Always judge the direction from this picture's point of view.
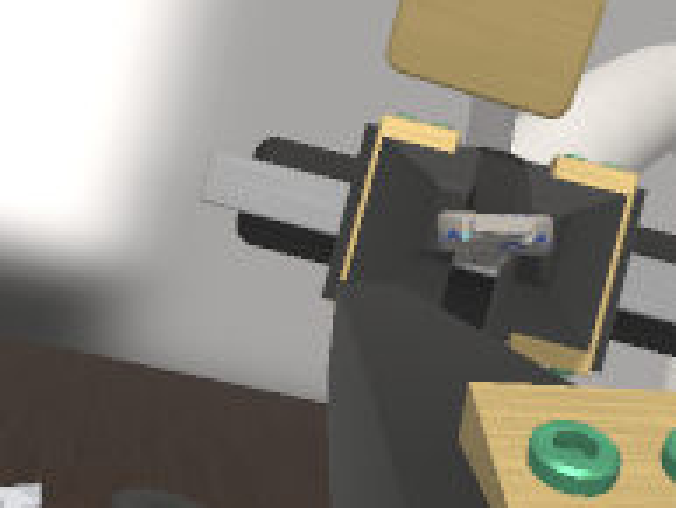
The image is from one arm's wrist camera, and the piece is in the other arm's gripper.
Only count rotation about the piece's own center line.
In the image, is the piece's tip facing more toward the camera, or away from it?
Toward
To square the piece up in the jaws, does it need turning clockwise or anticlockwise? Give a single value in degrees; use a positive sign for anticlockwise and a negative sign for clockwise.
-12
